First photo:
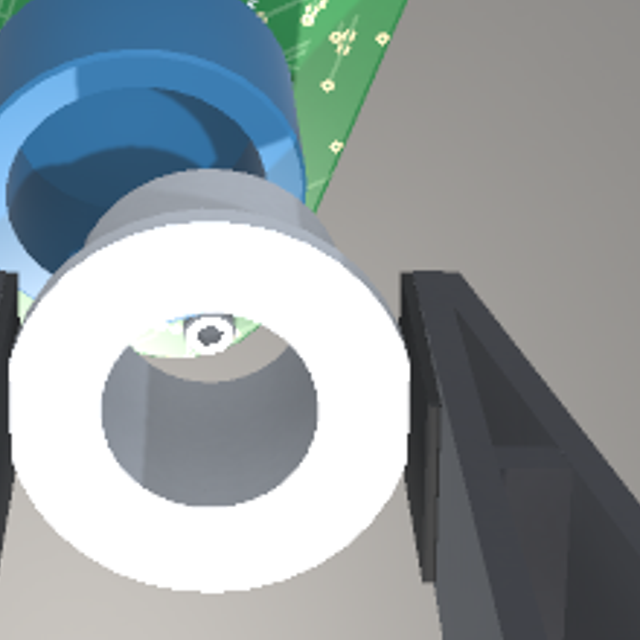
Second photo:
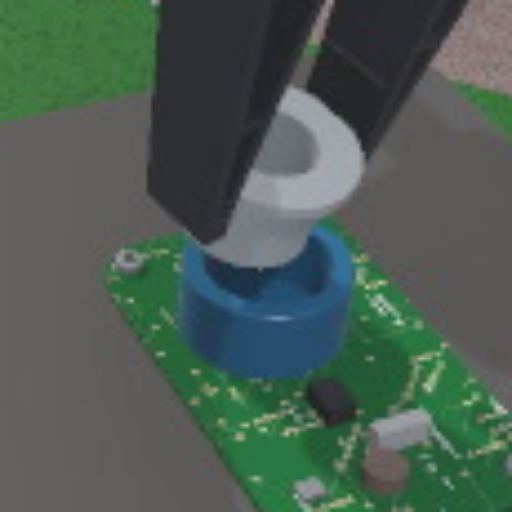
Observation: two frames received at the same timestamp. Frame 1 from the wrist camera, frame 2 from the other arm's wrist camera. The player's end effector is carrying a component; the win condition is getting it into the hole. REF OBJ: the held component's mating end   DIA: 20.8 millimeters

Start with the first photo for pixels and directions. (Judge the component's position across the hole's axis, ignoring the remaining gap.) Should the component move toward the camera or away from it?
toward
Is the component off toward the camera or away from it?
away
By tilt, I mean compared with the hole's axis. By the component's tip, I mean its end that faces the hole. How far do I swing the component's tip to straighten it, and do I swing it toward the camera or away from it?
12°, toward the camera
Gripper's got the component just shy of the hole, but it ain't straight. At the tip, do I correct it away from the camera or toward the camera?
Toward
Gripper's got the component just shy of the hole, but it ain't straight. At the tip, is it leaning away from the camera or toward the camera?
Away
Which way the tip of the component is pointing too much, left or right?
It points too much to the right.
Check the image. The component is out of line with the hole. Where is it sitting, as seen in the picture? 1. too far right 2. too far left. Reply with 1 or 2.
1
